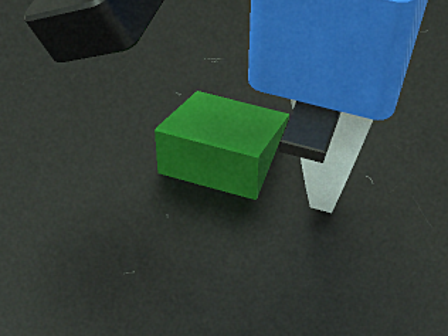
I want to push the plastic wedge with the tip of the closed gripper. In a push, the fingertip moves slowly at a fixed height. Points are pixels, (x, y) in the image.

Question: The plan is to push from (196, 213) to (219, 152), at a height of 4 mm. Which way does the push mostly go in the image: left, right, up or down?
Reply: up

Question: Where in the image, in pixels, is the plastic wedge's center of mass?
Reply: (220, 141)

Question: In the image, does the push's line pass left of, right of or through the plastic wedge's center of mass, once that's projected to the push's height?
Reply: Through it

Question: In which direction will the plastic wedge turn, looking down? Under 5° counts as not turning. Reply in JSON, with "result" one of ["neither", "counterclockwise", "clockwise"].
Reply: {"result": "neither"}
